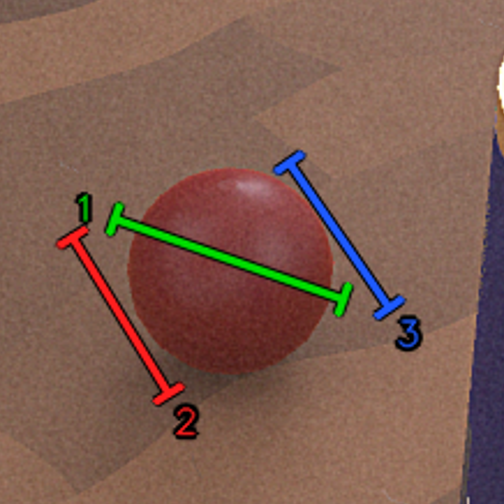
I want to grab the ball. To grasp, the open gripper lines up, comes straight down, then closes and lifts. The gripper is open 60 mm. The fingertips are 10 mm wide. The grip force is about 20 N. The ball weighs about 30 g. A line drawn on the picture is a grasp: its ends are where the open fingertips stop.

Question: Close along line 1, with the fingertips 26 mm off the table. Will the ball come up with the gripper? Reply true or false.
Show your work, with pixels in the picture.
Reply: Open fingertips: (114, 219) and (343, 299)
Way in: clear.
The fingers overlap it by 20 mm from their tips.
Width at the pads: 44 mm
Once gripped, the pads press on it about 10° from head-on.
Weight: about 30 g
Center of mass: (230, 270), 0 mm horizontally from the middle of where it's gripped
The pads can hold that.
Answer: true
